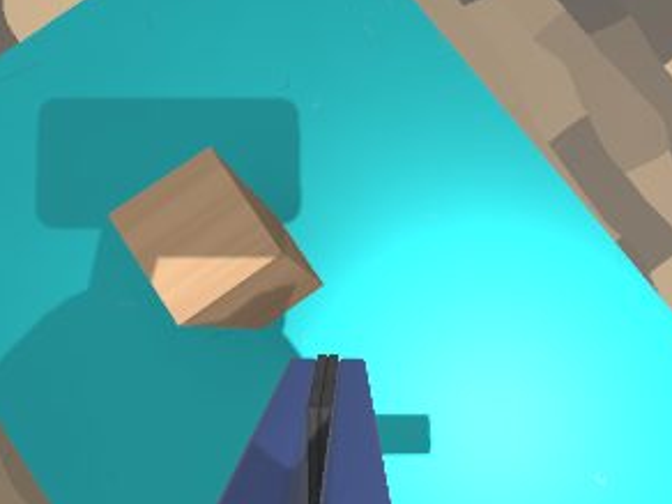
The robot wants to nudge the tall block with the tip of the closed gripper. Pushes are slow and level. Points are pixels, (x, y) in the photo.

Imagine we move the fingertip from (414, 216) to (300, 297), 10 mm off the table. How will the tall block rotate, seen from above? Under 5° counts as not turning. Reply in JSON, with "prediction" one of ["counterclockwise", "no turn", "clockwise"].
{"prediction": "clockwise"}
